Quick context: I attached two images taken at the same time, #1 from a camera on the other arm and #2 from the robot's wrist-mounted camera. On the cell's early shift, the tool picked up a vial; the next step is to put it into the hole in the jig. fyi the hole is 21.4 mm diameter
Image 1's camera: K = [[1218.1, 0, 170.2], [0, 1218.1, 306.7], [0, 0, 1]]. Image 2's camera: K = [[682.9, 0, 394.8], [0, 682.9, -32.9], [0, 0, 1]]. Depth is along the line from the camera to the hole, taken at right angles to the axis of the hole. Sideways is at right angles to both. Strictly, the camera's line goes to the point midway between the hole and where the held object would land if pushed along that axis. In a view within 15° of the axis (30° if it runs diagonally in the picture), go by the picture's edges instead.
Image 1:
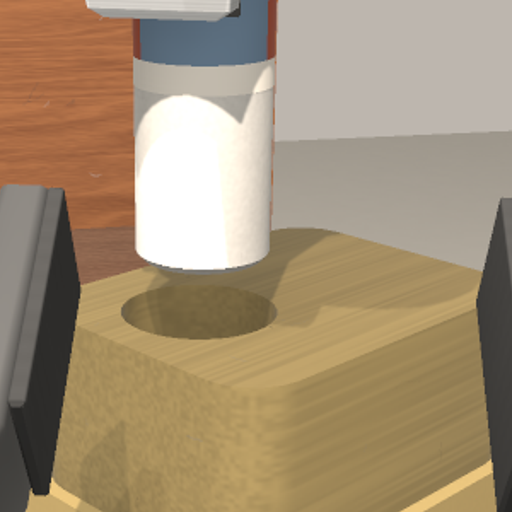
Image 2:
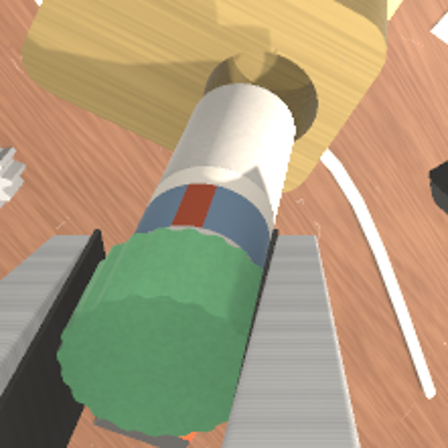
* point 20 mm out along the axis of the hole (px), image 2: (237, 170)
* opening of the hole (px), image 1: (198, 310)
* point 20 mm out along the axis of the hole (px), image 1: (199, 167)
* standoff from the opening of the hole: 0.0075 m
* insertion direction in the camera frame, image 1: [0.00, 0.94, 0.35]
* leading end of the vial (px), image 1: (202, 254)
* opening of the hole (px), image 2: (261, 101)
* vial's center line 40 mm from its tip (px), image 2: (178, 313)
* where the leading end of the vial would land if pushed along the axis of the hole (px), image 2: (253, 101)
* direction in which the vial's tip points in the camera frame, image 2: [0.00, -0.37, 0.93]
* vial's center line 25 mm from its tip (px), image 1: (203, 69)
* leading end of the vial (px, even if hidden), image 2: (244, 124)
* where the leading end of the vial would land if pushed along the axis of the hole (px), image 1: (202, 306)

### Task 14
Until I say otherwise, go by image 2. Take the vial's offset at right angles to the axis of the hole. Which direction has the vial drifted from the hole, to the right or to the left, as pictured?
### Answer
It has drifted to the left.

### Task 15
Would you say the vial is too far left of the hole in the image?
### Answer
Yes
